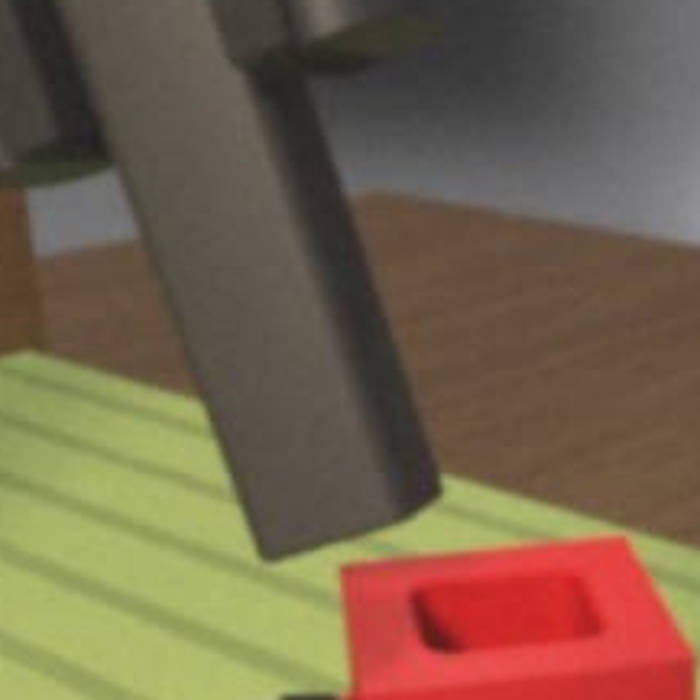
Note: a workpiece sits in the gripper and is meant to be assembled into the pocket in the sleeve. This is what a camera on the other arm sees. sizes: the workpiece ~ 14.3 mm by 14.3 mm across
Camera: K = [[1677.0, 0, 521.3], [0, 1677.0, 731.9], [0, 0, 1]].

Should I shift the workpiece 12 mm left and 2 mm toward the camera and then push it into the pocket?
Not yet. That move goes the wrong way. Swing the workpiece's rear end 15° right and 15° toward the camera, pivoting on its tip. Turn it 18° counterclockwise, as seen from its rear end. Move the workpiece 12 mm right and 2 mm toward the camera. Then slide it straight in.
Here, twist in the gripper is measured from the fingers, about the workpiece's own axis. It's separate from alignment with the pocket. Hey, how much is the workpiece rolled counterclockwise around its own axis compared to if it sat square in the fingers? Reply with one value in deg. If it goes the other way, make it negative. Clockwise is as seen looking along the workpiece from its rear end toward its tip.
5
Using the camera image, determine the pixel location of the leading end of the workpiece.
(356, 529)
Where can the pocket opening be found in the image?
(505, 607)
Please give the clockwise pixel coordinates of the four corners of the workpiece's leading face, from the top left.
(262, 566), (311, 536), (444, 494), (406, 522)
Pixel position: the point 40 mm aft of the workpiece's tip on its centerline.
(191, 59)
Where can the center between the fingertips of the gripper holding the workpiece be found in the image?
(209, 108)
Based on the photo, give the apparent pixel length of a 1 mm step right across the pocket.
11.4
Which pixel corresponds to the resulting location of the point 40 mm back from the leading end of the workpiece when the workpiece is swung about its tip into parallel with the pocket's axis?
(308, 31)
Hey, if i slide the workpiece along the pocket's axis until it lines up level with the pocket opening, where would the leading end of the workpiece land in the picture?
(363, 608)
